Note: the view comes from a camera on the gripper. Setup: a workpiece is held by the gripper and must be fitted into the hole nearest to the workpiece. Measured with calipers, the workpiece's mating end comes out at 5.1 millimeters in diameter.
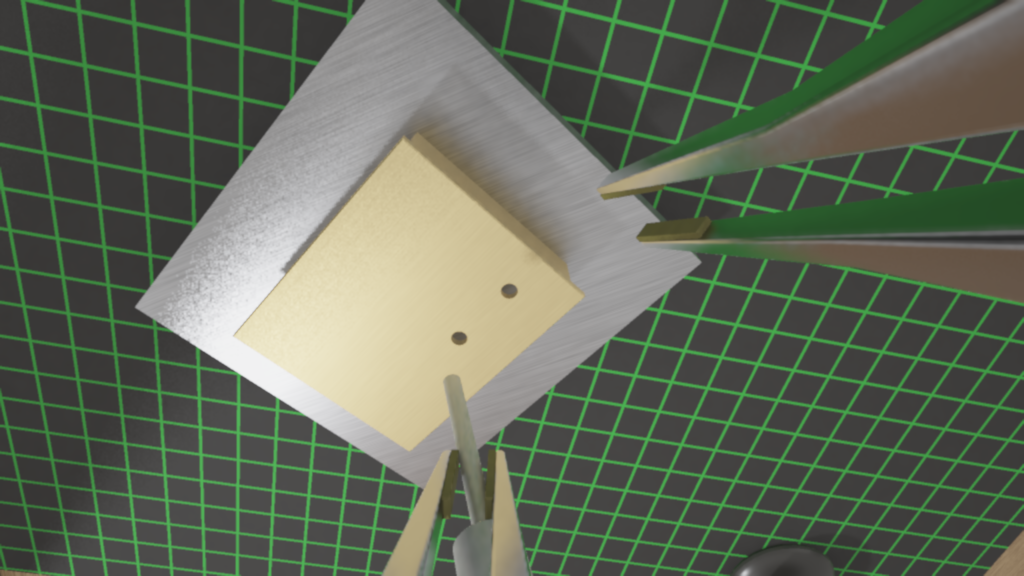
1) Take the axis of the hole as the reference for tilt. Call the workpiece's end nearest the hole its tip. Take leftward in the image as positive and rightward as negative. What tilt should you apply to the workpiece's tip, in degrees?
-12°

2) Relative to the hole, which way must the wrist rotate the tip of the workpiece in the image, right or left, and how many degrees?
Right, 12 degrees

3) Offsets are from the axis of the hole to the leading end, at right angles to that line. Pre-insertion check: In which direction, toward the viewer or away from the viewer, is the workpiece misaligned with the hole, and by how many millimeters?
Toward the viewer, 7.4 mm

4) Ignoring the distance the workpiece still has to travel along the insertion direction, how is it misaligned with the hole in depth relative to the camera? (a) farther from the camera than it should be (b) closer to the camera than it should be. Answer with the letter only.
b

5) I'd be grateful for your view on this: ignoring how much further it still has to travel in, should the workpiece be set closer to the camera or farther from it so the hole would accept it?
farther

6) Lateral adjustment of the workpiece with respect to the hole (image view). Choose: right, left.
Right
